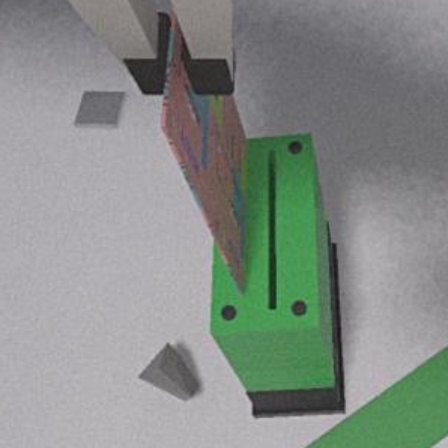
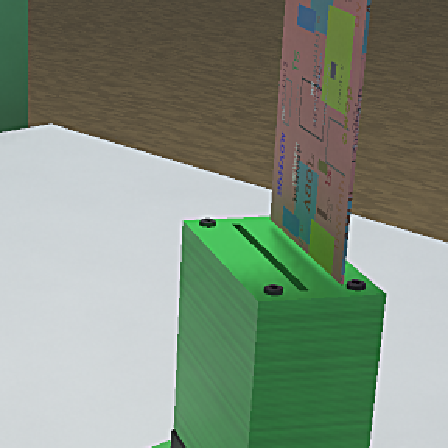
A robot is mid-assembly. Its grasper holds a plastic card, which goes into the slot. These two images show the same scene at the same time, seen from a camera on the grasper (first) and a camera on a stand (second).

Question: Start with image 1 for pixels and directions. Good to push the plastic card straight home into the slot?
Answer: No. Shift the plastic card 7.1 mm to the right and 5.5 mm toward the viewer. Then slide it straight in.
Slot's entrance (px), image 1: (272, 224)
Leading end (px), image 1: (244, 215)
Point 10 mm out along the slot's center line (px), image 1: (267, 209)
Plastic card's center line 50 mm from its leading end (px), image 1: (209, 120)
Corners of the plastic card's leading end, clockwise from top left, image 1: (244, 146), (247, 145), (243, 292), (240, 292)
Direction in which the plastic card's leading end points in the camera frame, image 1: [0.11, 0.50, 0.86]
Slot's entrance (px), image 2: (267, 255)
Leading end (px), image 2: (304, 250)
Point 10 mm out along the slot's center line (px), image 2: (270, 216)
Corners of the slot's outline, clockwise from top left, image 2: (231, 224), (239, 223), (309, 290), (300, 291)
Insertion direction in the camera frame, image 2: [-0.01, 0.90, 0.44]
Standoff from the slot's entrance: 1.8 mm
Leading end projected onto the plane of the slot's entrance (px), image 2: (303, 257)
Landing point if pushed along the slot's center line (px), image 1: (245, 217)
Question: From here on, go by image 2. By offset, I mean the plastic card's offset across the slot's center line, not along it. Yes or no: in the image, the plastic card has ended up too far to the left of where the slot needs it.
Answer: No
